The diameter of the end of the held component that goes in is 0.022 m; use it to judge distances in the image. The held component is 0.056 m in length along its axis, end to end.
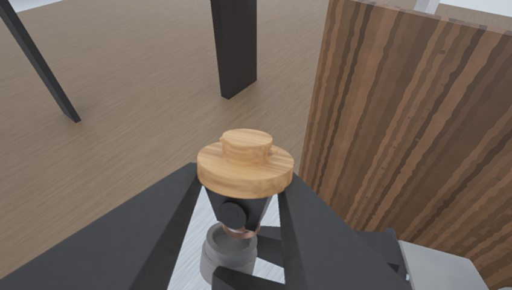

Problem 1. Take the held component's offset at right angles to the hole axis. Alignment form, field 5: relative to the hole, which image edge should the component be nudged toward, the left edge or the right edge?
Left edge
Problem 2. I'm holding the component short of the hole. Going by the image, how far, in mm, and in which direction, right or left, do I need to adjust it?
4.2 mm, left
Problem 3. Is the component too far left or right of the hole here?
right
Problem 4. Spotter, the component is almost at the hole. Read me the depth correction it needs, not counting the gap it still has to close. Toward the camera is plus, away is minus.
+2.2 mm
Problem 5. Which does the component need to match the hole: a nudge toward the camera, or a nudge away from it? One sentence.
It needs a nudge toward the camera.
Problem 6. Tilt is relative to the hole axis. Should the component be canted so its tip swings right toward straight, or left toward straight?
Left
